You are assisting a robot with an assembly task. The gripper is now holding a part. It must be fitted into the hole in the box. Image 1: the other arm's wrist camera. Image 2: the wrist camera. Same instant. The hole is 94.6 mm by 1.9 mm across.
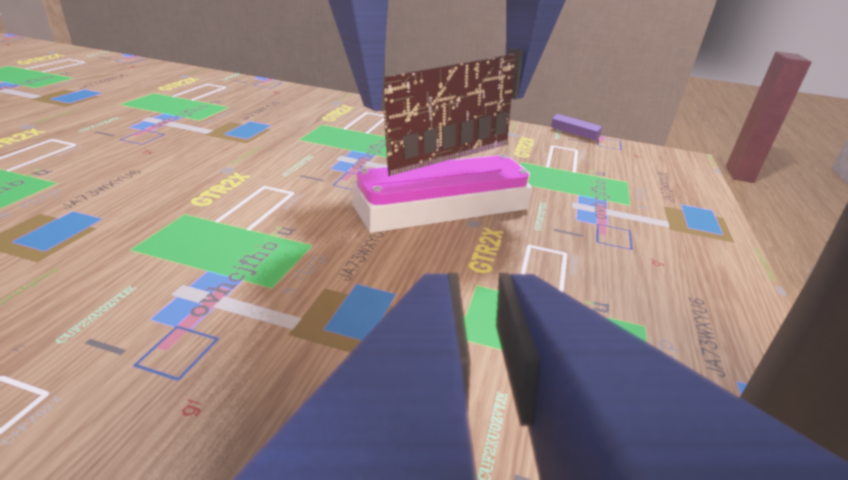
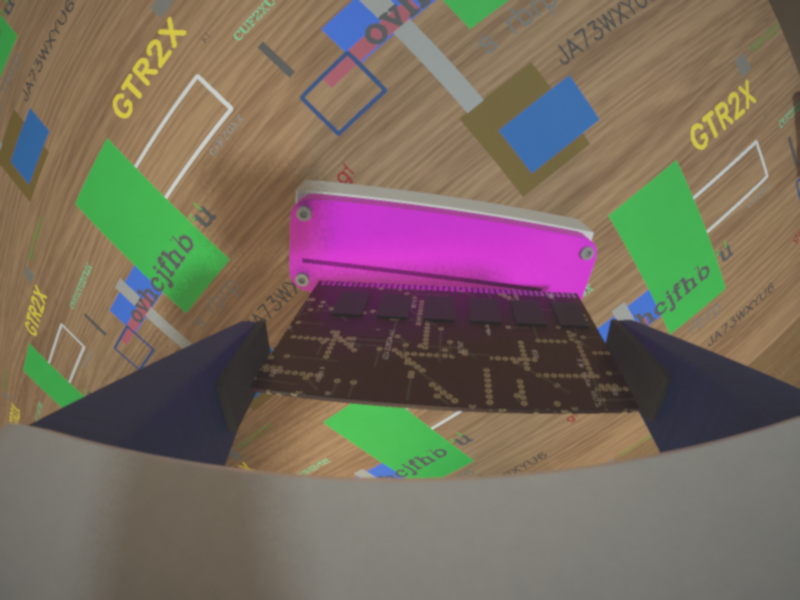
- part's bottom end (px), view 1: (451, 159)
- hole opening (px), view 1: (439, 177)
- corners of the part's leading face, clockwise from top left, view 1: (390, 175), (503, 144), (505, 145), (392, 176)
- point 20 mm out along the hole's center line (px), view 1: (442, 149)
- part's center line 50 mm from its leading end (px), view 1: (452, 84)
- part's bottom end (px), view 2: (448, 288)
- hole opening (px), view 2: (425, 275)
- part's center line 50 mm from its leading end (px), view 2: (447, 377)
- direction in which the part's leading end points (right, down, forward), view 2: [0.11, -0.45, 0.88]
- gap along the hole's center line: 11.3 mm
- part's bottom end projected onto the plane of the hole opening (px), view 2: (446, 274)
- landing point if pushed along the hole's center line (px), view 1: (449, 175)
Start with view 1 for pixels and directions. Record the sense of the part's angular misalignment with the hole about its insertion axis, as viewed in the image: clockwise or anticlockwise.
anticlockwise
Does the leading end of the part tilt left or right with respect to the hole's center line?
right
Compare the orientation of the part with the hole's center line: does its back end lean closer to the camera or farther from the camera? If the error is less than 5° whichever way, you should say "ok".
ok
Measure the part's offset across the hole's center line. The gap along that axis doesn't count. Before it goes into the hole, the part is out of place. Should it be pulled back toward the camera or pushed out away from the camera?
Pulled back
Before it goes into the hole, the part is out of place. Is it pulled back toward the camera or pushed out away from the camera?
Pushed out
